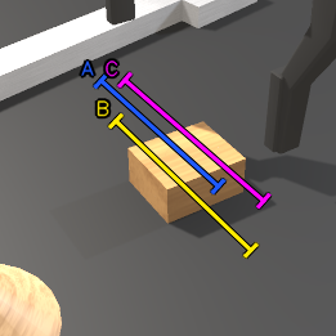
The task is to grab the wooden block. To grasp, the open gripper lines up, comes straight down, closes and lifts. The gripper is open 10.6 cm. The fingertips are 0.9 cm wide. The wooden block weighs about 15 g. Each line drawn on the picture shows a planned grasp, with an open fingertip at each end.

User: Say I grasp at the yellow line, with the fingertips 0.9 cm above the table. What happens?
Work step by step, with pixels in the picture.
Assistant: Open fingertips: (115, 121) and (250, 250)
Way in: clear.
The fingers overlap it by 1.0 cm from their tips.
Width at the pads: 3.2 cm
Once gripped, the pads press on it head-on.
Weight: about 15 g
Center of mass: (186, 170), 0.7 cm horizontally from the middle of where it's gripped
The pads can hold that.
Answer: It's held firmly, and lifts cleanly.
